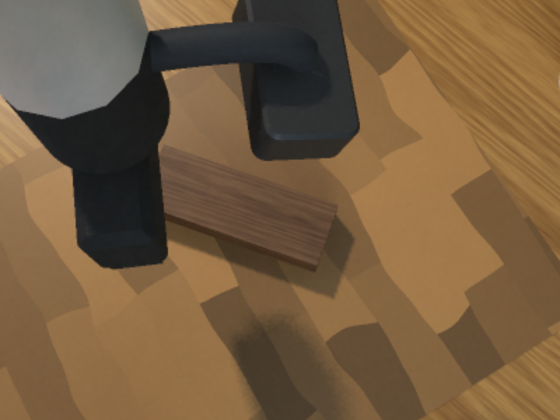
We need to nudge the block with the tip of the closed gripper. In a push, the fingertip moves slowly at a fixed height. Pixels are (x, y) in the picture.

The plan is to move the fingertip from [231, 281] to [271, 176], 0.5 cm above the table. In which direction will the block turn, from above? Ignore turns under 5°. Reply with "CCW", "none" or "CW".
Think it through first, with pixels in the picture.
In the picture, it goes mostly up.
The center of mass is at [239, 209].
The push's line passes right of the center of mass.
Pushing up, right of the center of mass, turns it counterclockwise.
Answer: CCW
